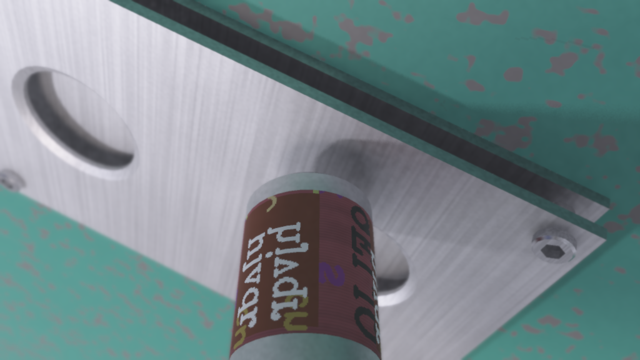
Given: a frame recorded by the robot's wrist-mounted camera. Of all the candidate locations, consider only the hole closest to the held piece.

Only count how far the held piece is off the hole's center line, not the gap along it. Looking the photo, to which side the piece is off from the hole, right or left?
Left
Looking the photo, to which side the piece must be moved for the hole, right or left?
Right
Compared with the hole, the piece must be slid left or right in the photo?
Right
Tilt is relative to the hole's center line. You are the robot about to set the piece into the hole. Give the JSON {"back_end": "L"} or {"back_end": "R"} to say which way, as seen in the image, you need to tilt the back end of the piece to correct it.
{"back_end": "L"}
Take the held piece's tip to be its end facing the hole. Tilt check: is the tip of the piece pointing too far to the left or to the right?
left
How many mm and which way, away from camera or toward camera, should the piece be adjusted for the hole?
19.5 mm away from the camera.
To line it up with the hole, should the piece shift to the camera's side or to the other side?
the other side
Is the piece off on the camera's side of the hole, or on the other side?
the camera's side
